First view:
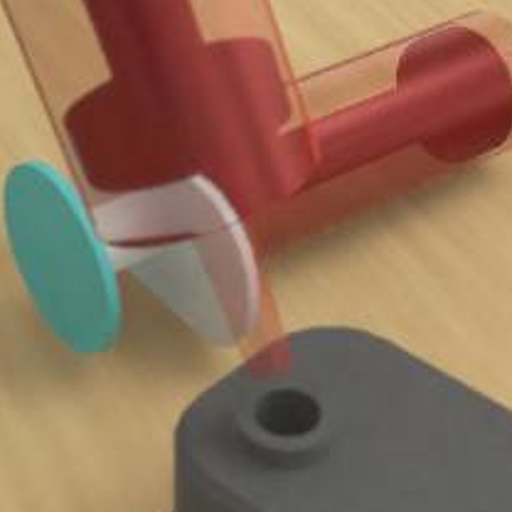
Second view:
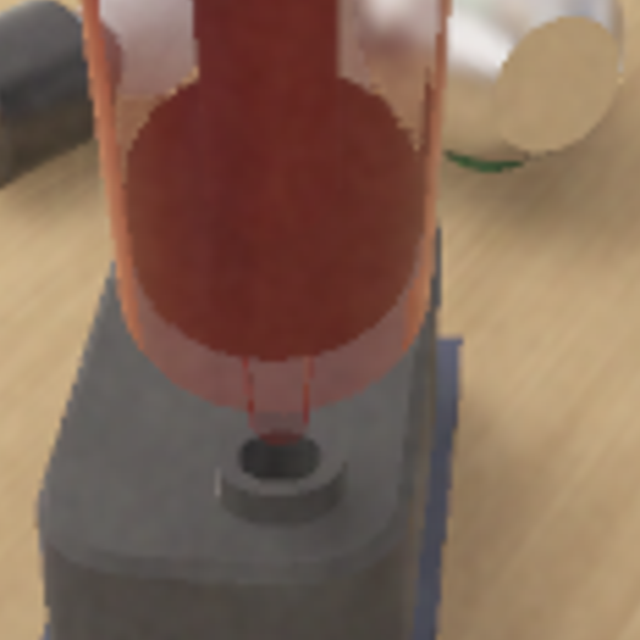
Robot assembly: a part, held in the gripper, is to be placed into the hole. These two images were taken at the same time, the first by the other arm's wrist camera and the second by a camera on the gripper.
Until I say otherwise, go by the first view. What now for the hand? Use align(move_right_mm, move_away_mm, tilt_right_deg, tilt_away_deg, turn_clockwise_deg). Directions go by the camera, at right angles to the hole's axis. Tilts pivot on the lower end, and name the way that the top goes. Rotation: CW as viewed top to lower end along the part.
align(1.9, -1.1, 21, -14, 0)
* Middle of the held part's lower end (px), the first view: [270, 366]
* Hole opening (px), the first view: [287, 412]
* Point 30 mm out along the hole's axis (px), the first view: [303, 162]
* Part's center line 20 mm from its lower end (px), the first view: [203, 184]
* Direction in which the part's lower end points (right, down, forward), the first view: [0.33, 0.86, 0.40]
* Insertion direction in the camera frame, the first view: [-0.01, 0.76, 0.65]
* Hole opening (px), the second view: [279, 456]
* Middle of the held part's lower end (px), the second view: [279, 419]
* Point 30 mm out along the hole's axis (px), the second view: [271, 112]
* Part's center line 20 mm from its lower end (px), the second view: [274, 272]
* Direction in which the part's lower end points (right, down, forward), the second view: [0.00, 0.41, 0.91]
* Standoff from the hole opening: 5 mm
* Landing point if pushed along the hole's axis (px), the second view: [280, 472]
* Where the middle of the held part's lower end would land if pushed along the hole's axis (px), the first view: [268, 403]
